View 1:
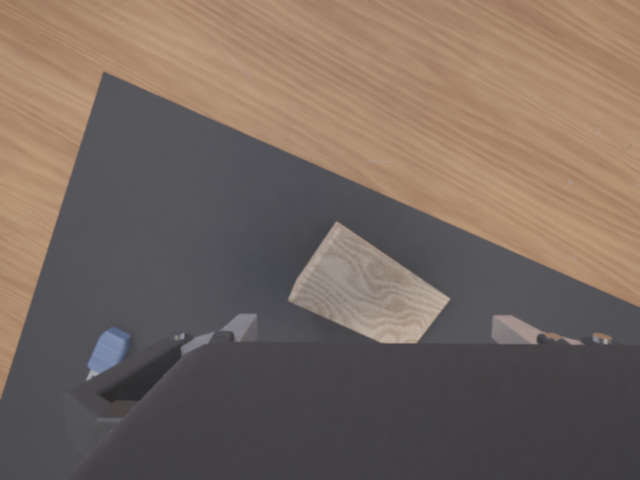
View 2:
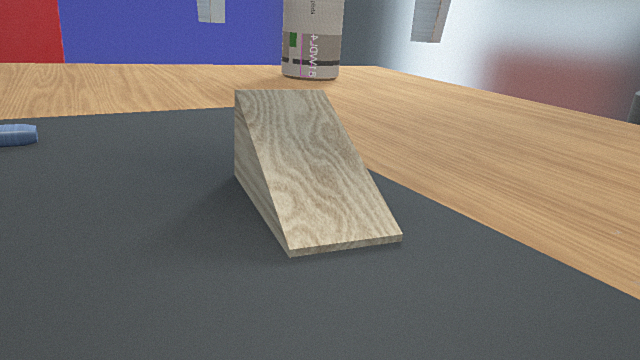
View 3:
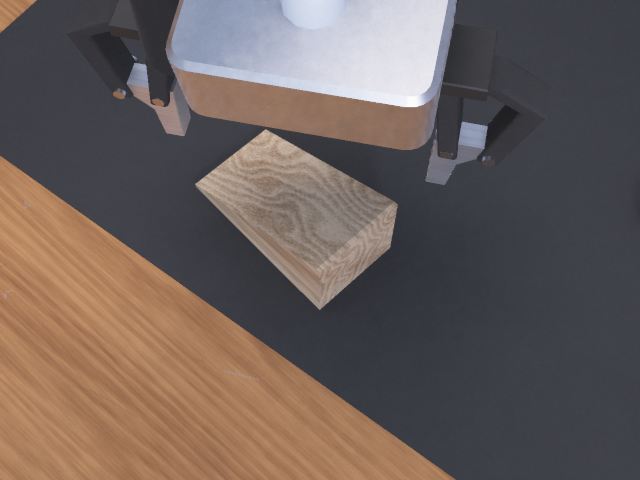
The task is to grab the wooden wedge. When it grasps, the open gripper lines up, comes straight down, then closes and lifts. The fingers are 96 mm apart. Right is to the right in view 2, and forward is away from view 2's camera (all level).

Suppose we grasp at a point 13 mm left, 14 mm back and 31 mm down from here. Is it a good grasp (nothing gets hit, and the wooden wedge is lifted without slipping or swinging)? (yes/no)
no
